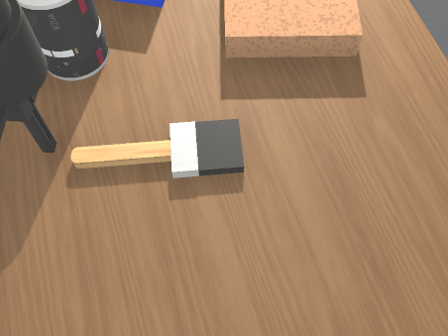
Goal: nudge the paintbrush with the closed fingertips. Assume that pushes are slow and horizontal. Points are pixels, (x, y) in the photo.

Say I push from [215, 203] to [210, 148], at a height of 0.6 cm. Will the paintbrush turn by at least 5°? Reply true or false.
true
